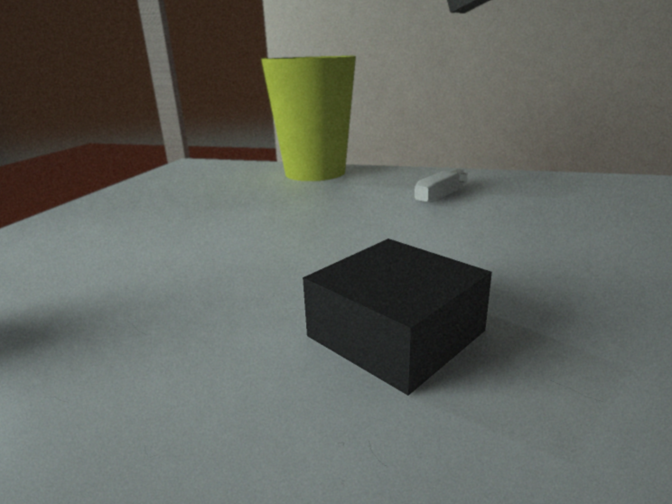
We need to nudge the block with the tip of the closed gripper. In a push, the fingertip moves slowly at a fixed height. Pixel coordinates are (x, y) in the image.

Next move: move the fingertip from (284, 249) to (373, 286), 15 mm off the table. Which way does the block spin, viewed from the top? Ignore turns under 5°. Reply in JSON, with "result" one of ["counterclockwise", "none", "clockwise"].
{"result": "none"}
